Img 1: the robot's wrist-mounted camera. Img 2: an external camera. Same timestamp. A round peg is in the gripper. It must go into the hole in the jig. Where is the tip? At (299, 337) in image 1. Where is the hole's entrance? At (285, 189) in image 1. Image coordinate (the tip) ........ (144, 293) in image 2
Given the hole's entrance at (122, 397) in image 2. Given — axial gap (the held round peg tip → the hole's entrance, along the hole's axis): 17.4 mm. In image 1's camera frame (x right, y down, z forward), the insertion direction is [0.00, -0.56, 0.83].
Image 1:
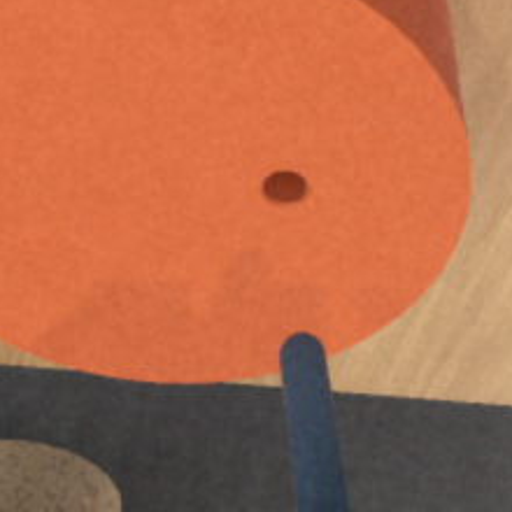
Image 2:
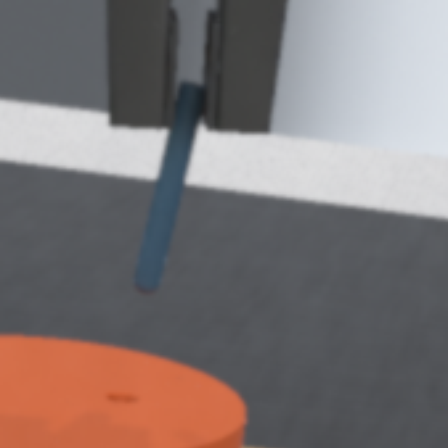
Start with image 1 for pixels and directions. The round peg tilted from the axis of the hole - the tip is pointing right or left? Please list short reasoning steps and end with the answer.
Tip at (299, 337)
10 mm back along its center line: (313, 433)
If it were straight, that would be at (297, 433)
The difference has a component of 15.6 px right
At about 11.66 px/mm, that's 15.6 / 11.66 = 1.3 mm
Its rear end leans asin(1.3 / 10) = 7° that way, so its tip points left
Final answer: Left
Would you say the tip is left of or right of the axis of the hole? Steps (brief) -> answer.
Tip at (299, 337), hole at (285, 189)
Gap along the axis ≈ 17.4 mm
Pushed straight in, it lands at (302, 199)
Its miss has a component of 17.5 px right
Scale that way ≈ 9.57 px/mm
Offset = 17.5 / 9.57 = 1.8 mm
Final answer: Right
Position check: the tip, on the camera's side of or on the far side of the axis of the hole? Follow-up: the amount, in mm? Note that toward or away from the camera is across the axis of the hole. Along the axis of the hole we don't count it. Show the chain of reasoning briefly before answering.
Image 1: tip at (299, 337), hole at (285, 189)
Image 2: tip at (144, 293), hole at (122, 397)
Let g be the gap along the axis, d the offset away from image 1's camera, and s the offset to the right in image 1
s ≈ 1.8 mm
In image 1 it looks 13.4 mm out along the axis: 0.71 g + 0.7 d - 0.01 s = 13.4
In image 2 it looks 16.3 mm out along the axis: 0.96 g - 0.29 d = 16.3
Solving: g = 17.4 mm, d = 1.5 mm
Final answer: Far side, 1.5 mm
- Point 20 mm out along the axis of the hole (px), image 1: (279, 350)
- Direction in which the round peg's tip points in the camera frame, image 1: [-0.14, -0.57, 0.81]
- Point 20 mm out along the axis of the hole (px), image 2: (133, 273)
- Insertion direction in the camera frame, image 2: [-0.10, 0.94, 0.32]
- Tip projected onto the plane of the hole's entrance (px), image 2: (133, 401)
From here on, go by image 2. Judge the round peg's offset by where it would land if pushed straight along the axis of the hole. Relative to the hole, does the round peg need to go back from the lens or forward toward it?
Back from the lens, 1.4 mm.
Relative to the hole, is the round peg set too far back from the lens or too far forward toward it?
Too far forward toward the lens, 1.4 mm.
